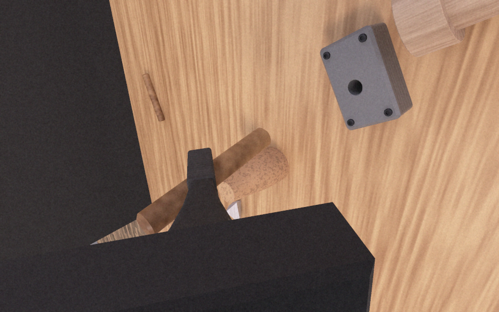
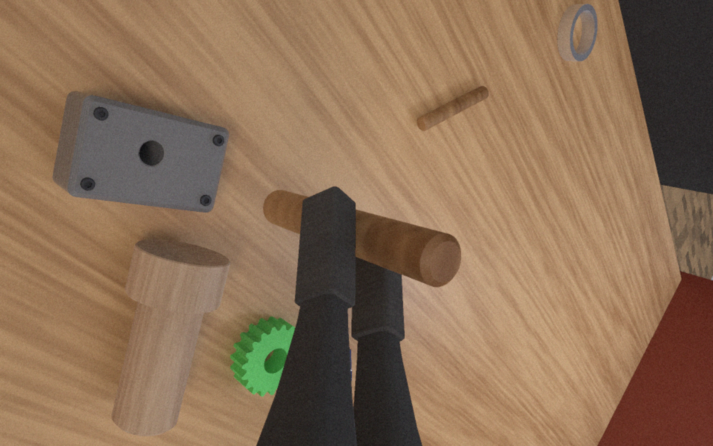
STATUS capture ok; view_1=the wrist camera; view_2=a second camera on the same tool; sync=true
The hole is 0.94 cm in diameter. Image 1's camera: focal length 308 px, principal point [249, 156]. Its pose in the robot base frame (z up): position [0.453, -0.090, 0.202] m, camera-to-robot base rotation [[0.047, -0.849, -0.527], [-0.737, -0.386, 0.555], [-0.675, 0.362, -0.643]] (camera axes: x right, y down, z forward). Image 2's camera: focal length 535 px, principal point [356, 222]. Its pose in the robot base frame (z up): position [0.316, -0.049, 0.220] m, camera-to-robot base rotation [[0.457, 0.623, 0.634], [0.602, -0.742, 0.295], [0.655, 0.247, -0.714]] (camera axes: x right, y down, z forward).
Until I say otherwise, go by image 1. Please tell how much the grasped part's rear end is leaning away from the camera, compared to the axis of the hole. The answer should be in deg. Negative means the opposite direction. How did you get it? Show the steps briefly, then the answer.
If it were straight, the grasped part would be seen about 46° from end-on
It's seen about 51° from end-on
Its rear end leans 51 - 46 = 5° away from the camera, so its tip points toward the camera
Answer: 5

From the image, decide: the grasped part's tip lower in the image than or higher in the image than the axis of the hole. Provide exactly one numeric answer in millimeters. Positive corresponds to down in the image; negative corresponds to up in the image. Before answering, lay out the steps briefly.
Tip at [264, 135], hole at [354, 87]
Gap along the axis ≈ 87.3 mm
Pushed straight in, it lands at [356, 90]
Its miss has a component of 2.9 px down in the image
Scale that way ≈ 1.64 px/mm
Offset = 2.9 / 1.64 = 1.8 mm
Answer: 1.8

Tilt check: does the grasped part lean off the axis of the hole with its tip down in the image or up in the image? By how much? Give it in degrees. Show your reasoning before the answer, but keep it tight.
Tip at [264, 135]
50 mm back along its center line: [171, 205]
If it were straight, that would be at [165, 185]
The difference has a component of 21.4 px down in the image
At about 3.02 px/mm, that's 21.4 / 3.02 = 7.1 mm
Its rear end leans asin(7.1 / 50) = 8° that way, so its tip points up in the image
Answer: 8 deg up
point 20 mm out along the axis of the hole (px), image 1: [338, 95]
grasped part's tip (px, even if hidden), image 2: [277, 206]
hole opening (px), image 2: [152, 153]
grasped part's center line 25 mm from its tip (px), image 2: [328, 223]
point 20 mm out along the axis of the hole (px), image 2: [174, 162]
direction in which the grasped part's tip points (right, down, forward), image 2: [-0.55, -0.17, 0.82]
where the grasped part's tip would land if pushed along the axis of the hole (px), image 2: [147, 153]

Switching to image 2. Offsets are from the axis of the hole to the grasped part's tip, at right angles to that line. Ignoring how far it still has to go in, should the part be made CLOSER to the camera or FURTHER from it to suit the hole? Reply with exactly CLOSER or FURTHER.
FURTHER
